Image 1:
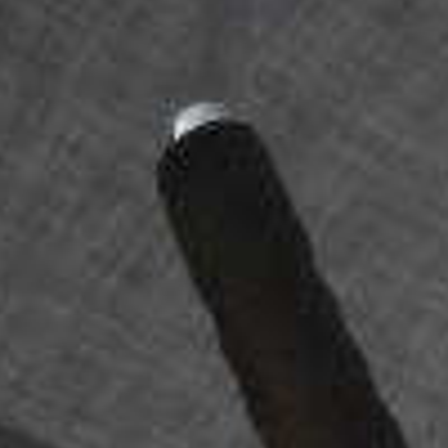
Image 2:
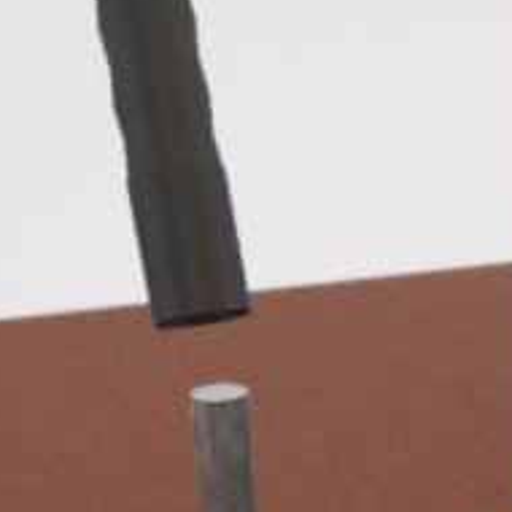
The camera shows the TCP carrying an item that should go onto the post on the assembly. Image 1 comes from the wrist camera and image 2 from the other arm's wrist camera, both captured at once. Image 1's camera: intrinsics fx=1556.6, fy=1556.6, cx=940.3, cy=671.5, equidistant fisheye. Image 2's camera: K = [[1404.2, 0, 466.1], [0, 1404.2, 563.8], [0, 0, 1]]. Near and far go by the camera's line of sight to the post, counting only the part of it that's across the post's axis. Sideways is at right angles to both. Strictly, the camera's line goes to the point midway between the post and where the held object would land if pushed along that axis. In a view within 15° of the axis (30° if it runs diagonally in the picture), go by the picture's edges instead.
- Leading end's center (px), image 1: (211, 167)
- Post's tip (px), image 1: (206, 131)
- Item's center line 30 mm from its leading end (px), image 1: (306, 387)
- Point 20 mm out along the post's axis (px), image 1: (183, 244)
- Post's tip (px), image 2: (219, 392)
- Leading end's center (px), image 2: (203, 320)
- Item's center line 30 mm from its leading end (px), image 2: (148, 29)
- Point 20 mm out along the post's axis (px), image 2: (204, 201)
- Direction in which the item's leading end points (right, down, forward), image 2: [0.17, 0.98, 0.10]
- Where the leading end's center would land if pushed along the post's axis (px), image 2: (209, 391)
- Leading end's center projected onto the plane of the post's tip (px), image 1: (219, 128)
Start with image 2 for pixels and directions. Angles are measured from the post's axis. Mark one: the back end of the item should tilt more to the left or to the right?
right
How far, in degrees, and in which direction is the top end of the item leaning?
6.3° to the left
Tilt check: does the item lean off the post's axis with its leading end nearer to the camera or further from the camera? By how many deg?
Nearer, 19.4°
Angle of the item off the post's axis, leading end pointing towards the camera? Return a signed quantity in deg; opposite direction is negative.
+19.4
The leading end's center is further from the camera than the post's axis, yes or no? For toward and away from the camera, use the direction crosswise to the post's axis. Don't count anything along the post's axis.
Yes
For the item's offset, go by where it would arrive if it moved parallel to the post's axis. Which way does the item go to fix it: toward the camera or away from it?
Toward the camera, 1 mm.
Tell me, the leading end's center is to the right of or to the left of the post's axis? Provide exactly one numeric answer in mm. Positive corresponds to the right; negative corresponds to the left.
-1
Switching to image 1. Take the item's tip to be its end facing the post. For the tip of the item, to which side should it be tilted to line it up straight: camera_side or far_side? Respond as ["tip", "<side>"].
["tip", "far_side"]
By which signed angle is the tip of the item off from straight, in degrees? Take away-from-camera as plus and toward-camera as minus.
-3.2°
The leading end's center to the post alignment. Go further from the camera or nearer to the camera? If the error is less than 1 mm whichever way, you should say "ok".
ok
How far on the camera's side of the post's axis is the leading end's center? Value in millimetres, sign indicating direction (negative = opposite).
+1
